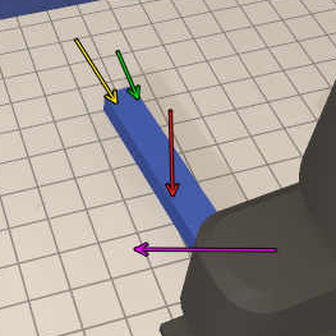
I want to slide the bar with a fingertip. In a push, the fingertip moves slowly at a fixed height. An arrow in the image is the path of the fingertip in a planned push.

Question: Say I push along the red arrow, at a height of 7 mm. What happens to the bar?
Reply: It slides, and turns counterclockwise by about 15° (seen from above).
